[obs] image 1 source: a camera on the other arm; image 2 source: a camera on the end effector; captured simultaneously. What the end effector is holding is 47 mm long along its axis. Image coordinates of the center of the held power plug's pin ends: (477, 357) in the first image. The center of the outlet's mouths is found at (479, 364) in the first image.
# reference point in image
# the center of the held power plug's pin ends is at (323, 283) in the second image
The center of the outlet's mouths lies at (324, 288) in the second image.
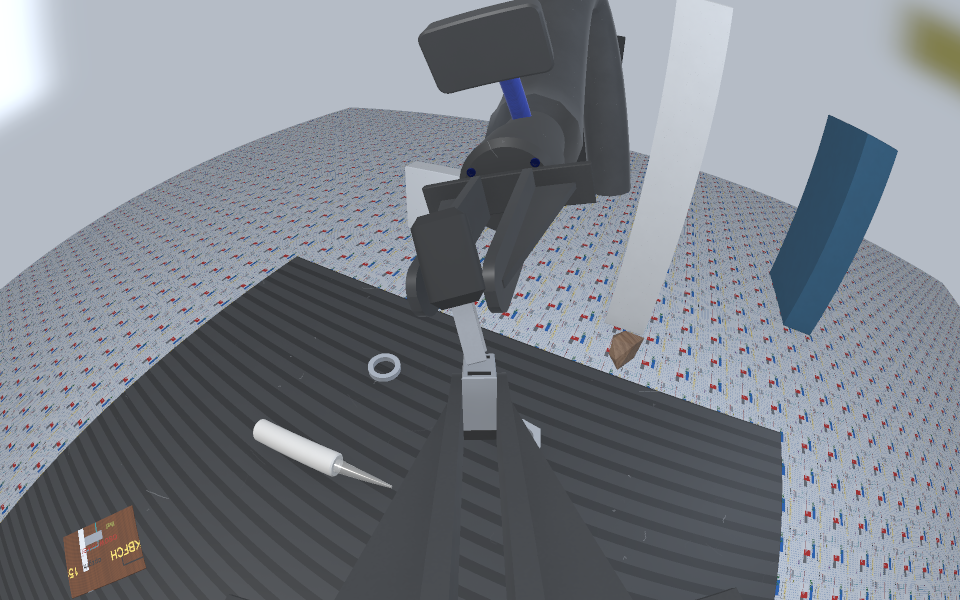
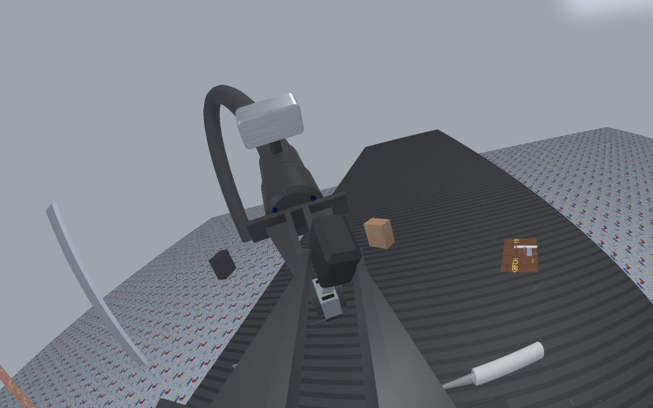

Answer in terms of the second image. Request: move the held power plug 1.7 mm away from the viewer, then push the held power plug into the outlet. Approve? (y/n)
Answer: No. That move goes the wrong way. Tilt the held power plug's rear end 15° to the left and 10° away from the viewer, pivoting on its tip. Shift the held power plug 1.7 mm toward the viewer. Then slide it straight in.
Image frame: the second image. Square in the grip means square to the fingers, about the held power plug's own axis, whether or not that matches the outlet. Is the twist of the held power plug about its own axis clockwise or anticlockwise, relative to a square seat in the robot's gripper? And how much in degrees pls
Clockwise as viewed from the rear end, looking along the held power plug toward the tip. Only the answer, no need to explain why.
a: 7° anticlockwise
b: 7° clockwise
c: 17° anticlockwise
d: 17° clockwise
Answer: c
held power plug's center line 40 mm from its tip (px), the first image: (445, 236)
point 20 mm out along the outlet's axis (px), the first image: (478, 306)
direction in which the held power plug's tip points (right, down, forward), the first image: [0.25, 0.96, 0.09]
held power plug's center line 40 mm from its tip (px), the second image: (334, 242)
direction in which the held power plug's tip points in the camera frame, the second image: [-0.13, 0.70, 0.70]
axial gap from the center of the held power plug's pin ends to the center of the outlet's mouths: 3.2 mm
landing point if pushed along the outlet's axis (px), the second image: (324, 286)
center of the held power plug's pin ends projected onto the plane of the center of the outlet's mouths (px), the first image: (477, 366)
